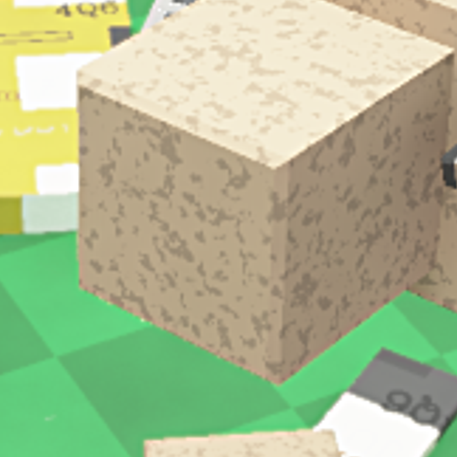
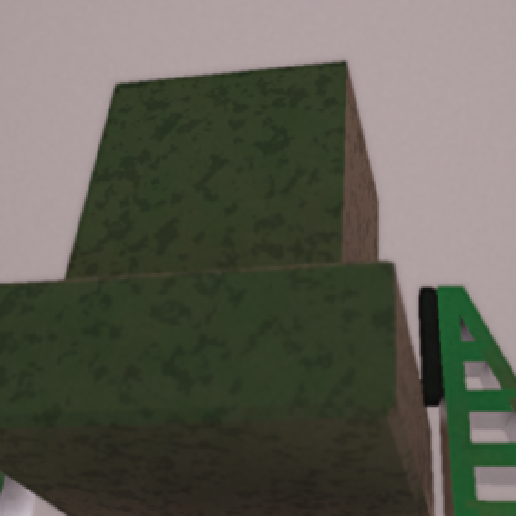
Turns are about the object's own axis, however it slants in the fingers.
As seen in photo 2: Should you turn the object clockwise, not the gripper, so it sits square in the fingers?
yes
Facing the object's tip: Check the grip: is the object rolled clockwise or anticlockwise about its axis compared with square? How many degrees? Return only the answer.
clockwise, 8.9 deg
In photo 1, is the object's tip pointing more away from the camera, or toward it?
toward
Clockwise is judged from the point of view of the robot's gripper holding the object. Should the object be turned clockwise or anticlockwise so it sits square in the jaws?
clockwise
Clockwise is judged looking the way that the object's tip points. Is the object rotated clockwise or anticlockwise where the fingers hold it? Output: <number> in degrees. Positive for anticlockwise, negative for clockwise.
+8.9
